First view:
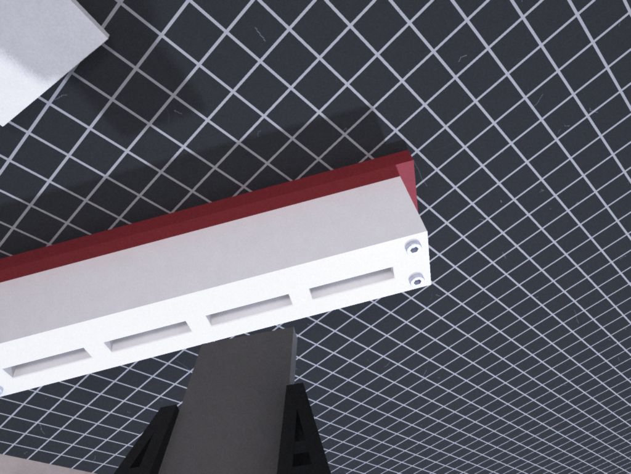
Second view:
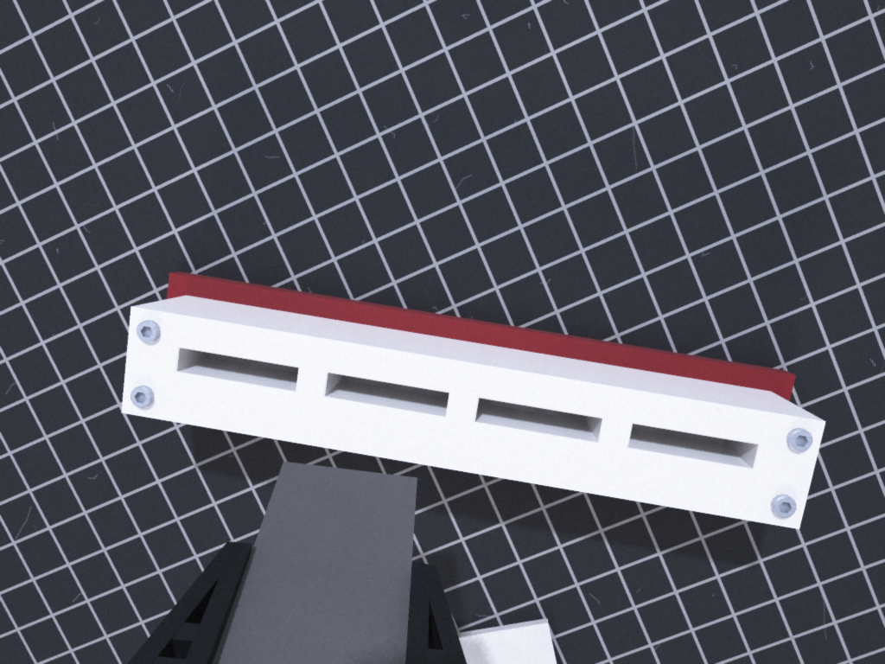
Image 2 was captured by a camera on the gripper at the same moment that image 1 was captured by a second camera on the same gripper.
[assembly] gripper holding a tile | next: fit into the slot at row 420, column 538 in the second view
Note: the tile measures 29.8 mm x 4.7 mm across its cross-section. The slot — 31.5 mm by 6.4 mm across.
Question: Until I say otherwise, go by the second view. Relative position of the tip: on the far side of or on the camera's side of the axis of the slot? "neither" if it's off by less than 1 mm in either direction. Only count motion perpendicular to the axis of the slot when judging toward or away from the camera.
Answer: far side

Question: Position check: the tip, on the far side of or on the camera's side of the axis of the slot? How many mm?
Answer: 14.1 mm to the far side

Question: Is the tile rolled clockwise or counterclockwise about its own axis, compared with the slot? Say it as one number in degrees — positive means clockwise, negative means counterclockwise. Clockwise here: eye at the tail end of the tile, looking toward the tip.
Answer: 0

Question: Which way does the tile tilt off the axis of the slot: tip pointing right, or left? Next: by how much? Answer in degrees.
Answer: 6 degrees left

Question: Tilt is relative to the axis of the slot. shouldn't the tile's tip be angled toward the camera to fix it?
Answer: no
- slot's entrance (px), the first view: (147, 337)
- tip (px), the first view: (249, 340)
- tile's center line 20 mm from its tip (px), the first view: (240, 386)
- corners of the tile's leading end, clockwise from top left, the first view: (202, 343), (293, 326), (297, 338), (206, 355)
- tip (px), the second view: (350, 477)
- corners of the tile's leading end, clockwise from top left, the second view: (283, 460), (417, 477), (414, 493), (282, 477)
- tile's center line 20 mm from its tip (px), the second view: (337, 540)
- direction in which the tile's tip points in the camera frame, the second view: [0.01, -0.44, 0.90]
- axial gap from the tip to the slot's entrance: 24.2 mm
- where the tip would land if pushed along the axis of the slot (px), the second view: (368, 444)
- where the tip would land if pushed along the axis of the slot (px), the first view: (245, 284)
